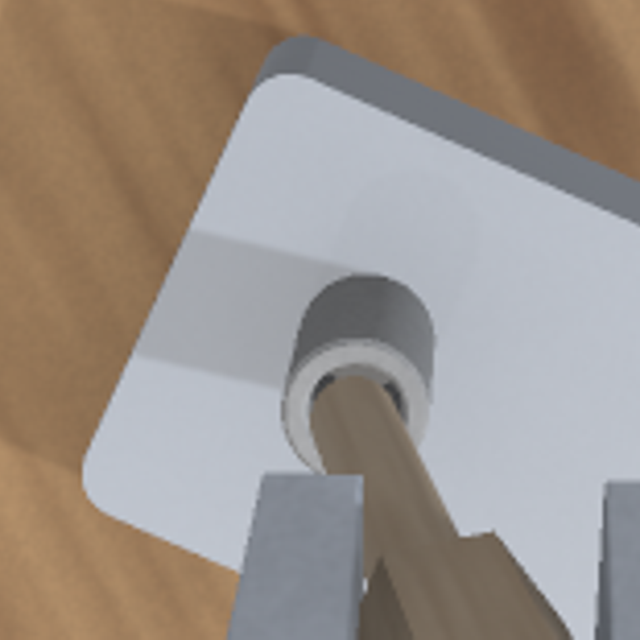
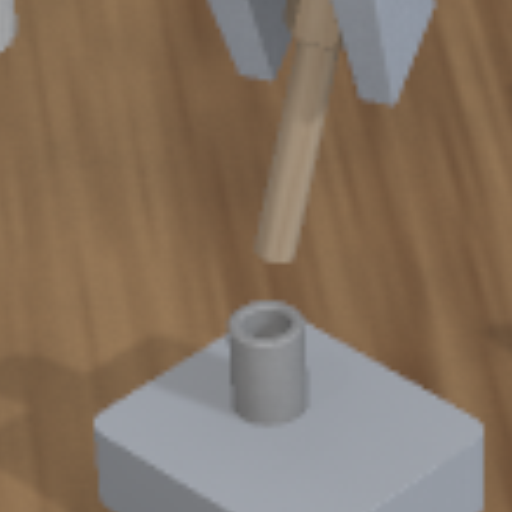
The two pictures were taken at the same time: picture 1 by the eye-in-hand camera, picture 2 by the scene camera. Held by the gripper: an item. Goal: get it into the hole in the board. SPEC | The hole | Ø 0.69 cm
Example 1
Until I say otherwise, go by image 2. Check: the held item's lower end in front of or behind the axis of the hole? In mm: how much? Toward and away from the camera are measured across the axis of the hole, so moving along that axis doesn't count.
behind, 3.1 mm
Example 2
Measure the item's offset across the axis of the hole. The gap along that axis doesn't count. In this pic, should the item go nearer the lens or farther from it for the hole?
Nearer
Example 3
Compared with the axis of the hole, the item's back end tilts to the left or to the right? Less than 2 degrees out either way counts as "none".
right
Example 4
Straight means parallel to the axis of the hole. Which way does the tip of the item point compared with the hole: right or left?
Left
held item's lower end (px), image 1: (352, 419)
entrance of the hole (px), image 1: (355, 412)
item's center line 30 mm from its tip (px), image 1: (424, 585)
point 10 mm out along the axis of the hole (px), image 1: (345, 470)
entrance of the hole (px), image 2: (266, 321)
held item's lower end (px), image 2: (274, 251)
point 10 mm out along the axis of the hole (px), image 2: (262, 264)
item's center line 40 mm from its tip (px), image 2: (325, 11)
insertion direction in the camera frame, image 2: [-0.02, 0.78, 0.63]
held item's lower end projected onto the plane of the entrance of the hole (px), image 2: (277, 308)
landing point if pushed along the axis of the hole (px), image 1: (361, 365)
